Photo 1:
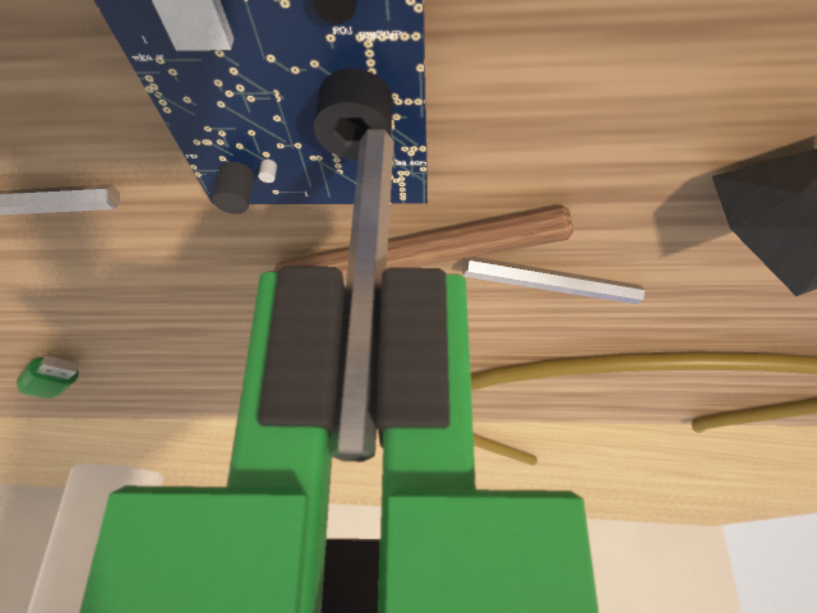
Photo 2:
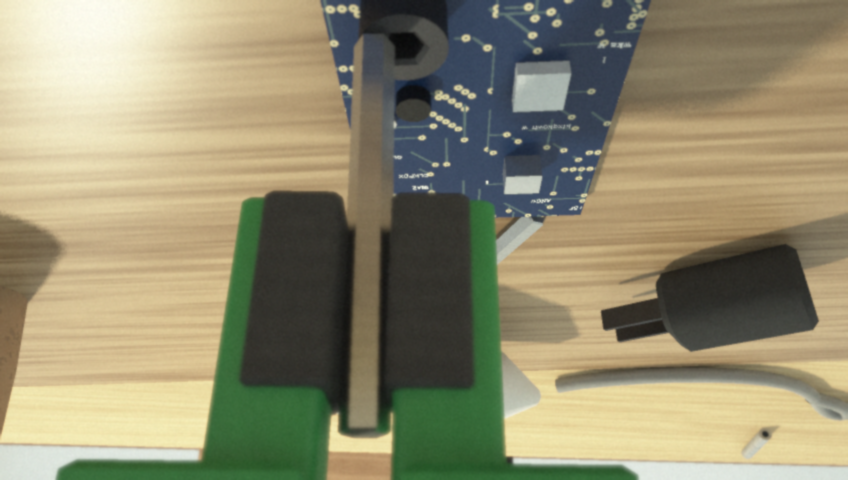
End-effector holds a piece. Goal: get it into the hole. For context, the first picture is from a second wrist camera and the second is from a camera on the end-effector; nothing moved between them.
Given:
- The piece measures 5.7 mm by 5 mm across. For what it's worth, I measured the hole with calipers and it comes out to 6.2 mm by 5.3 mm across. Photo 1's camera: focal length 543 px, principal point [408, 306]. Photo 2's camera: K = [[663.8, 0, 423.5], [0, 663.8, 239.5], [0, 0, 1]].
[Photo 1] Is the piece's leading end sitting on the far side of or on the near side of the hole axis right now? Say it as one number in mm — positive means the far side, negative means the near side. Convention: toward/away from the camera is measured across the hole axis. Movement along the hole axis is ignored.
0.6
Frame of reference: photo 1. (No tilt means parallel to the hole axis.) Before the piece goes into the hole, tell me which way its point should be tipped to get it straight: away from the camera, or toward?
Toward
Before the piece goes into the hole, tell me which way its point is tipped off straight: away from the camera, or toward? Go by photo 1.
Away
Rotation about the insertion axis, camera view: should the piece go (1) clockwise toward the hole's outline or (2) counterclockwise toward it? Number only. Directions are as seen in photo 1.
2
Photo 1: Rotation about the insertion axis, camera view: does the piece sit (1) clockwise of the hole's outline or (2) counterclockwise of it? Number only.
1
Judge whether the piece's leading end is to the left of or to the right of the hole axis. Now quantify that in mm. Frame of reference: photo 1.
right, 4.2 mm
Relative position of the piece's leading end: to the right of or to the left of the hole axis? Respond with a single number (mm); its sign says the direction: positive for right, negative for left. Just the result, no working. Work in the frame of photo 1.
4.2
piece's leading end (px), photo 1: [377, 139]
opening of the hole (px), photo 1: [352, 132]
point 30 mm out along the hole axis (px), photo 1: [336, 287]
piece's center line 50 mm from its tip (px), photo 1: [354, 425]
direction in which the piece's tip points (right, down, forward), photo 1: [0.03, -0.87, 0.49]
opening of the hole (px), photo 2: [403, 49]
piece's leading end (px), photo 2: [374, 44]
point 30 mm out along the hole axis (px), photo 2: [402, 232]
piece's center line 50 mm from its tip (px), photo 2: [365, 397]
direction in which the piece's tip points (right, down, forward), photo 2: [-0.01, -0.90, 0.44]
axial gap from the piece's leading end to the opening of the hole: 0.2 mm
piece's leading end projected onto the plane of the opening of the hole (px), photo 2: [374, 43]
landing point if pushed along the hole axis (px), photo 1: [377, 138]
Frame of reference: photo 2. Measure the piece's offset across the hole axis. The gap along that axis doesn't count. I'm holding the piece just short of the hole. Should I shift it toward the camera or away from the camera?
I should shift it away from the camera.
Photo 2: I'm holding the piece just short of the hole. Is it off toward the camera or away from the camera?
It's off toward the camera.
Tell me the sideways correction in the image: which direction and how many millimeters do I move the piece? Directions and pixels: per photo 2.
Right, 4.1 mm
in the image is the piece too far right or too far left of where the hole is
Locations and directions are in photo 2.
too far left
